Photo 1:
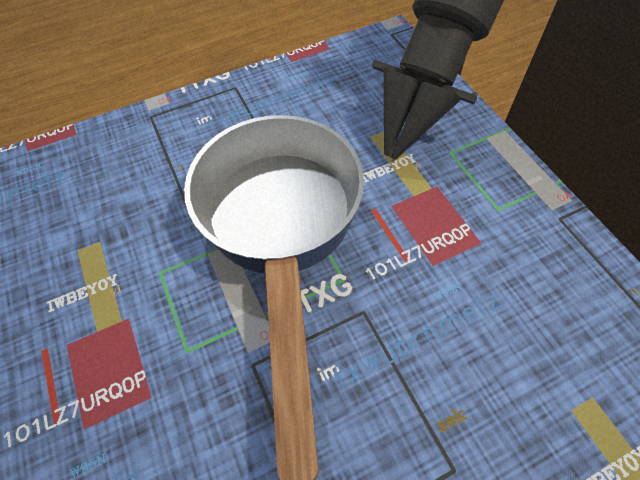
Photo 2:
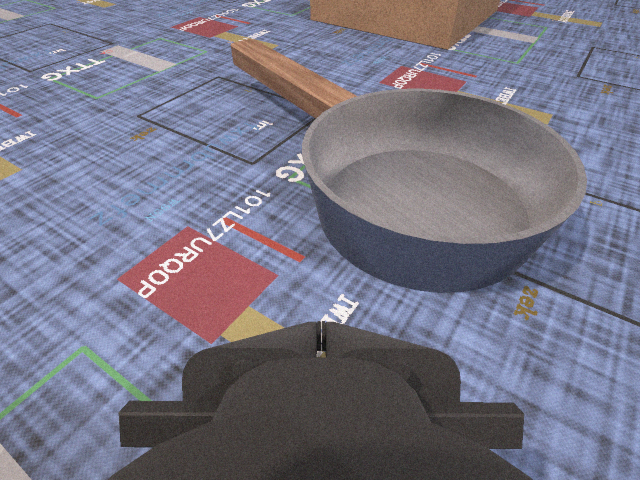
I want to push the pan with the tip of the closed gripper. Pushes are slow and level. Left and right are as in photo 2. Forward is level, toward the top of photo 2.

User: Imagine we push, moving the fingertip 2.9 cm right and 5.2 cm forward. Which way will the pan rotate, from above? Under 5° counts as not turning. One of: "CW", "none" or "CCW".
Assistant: none

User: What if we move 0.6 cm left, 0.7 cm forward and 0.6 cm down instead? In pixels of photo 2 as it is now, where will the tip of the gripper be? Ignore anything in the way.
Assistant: [306, 321]

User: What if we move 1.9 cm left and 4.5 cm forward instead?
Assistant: [281, 246]

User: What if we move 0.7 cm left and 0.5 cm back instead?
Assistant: [302, 338]

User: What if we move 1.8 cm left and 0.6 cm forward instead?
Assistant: [276, 316]
